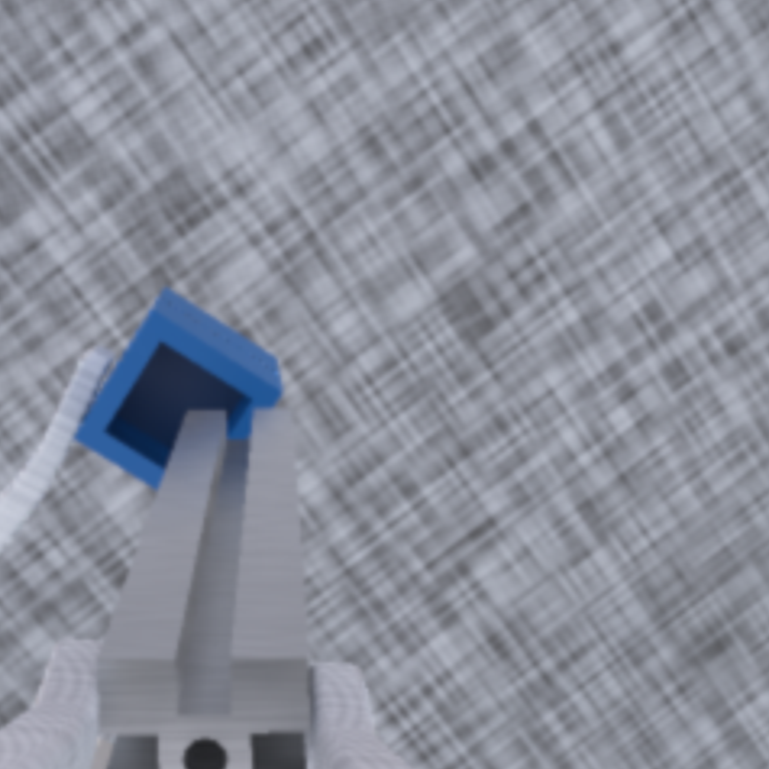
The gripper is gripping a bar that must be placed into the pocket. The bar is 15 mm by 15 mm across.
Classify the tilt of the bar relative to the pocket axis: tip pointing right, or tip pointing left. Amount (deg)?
Right, 1.2°

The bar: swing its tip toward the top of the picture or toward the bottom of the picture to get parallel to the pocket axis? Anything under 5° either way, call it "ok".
ok

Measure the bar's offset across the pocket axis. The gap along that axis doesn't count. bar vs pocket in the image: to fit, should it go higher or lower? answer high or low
high

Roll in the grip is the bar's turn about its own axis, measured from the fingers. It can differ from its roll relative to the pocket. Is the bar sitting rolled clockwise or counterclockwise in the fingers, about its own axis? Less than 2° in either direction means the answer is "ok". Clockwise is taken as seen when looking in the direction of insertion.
Counterclockwise

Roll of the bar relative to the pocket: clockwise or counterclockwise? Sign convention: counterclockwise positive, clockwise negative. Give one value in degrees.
33.6
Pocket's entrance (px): (178, 415)
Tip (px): (241, 461)
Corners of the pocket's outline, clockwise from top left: (160, 340), (252, 399), (195, 488), (103, 431)
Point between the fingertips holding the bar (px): (207, 681)
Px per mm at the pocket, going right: 6.7
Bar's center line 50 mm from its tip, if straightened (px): (242, 534)
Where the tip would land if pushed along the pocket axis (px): (240, 448)
